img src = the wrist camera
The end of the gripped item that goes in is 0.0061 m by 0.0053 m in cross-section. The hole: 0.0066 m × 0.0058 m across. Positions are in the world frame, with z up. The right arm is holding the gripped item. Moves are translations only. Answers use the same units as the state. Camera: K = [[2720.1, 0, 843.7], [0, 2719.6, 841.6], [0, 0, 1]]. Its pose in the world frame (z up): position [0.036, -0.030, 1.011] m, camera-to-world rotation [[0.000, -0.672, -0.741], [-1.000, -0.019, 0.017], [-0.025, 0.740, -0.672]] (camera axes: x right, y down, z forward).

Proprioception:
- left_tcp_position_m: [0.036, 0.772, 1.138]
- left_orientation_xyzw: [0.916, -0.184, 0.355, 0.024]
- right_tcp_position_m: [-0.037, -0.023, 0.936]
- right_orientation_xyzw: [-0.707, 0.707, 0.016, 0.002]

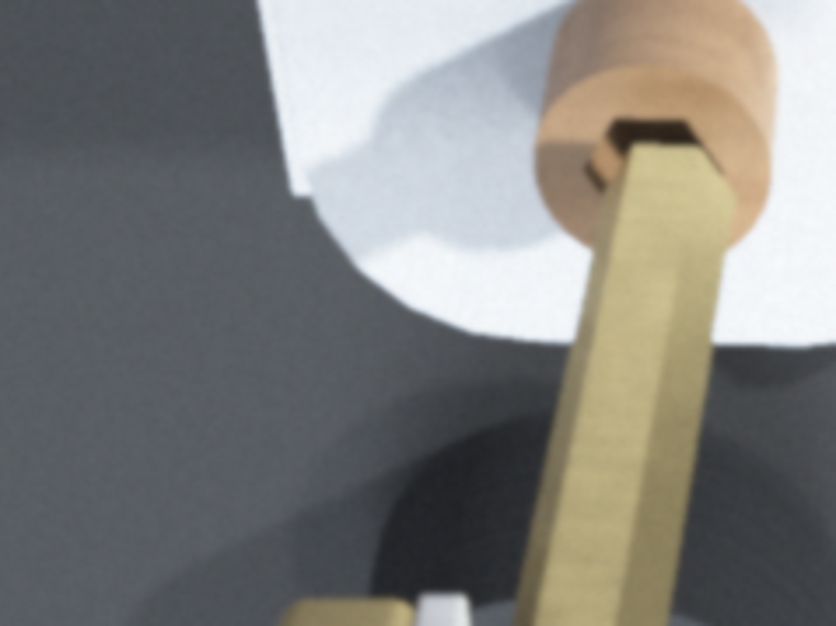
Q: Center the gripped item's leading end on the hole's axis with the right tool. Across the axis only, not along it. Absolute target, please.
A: [-0.038, -0.022, 0.936]

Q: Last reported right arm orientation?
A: [-0.707, 0.707, 0.016, 0.002]

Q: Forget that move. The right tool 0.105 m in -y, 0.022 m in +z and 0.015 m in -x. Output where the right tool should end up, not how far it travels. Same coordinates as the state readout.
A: [-0.052, -0.128, 0.958]
